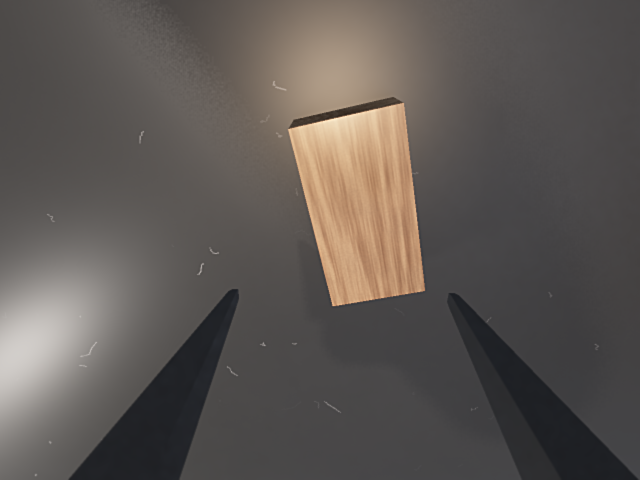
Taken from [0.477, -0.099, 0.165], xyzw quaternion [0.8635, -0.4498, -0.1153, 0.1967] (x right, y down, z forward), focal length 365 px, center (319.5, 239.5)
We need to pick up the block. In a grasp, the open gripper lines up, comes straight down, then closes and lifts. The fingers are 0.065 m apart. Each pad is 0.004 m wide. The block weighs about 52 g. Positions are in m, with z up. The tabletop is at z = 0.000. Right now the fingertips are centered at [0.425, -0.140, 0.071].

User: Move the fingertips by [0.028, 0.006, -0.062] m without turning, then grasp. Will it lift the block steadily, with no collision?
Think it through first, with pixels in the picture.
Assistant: Open fingertips: [290, 160] and [441, 162]
Their height above the table: 0.009 m
Way in: clear.
The fingers overlap it by 0.015 m from their tips.
Width at the pads: 0.044 m
Once gripped, the pads press on it about 10° from head-on.
Weight: about 52 g
Center of mass: [361, 207], 0.020 m horizontally from the middle of where it's gripped
The pads can hold that.
Answer: Yes

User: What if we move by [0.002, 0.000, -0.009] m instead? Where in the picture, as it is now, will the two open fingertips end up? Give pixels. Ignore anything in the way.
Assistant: [247, 274] and [444, 278]

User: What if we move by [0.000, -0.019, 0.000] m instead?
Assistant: [289, 321] and [491, 325]

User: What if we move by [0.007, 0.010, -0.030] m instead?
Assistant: [241, 221] and [417, 224]
